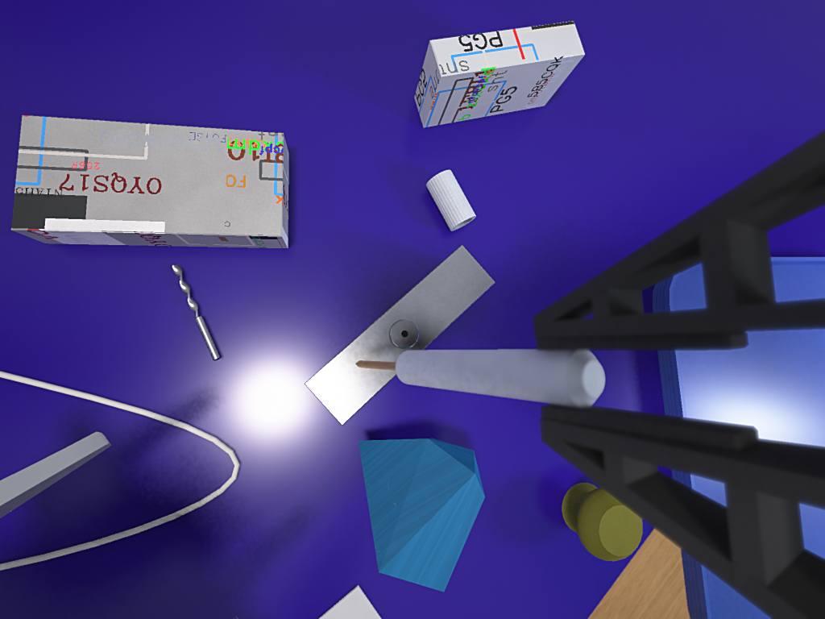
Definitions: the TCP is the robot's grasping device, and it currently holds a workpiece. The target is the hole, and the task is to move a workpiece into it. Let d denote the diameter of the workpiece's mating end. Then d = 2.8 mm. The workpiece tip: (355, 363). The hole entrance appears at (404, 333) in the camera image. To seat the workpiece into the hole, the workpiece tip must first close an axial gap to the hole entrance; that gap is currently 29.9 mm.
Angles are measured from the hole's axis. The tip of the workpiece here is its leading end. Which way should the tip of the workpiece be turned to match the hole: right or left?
Right
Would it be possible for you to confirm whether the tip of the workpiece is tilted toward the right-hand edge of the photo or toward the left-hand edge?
It is tilted toward the left-hand edge.
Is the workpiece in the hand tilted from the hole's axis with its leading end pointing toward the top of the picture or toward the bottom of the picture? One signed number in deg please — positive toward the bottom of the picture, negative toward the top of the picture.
-1.0
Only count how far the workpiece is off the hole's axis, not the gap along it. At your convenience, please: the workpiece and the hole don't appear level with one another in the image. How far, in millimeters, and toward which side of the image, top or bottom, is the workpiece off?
Toward the bottom, 14.0 mm
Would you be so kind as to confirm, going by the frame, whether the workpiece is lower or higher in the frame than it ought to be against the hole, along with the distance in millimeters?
Lower, 14.0 mm
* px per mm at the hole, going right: 2.1
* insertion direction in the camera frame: [-0.17, 0.12, 0.98]
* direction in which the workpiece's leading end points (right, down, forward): [-0.53, 0.09, 0.84]
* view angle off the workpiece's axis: 24.1°
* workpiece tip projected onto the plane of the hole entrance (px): (353, 363)
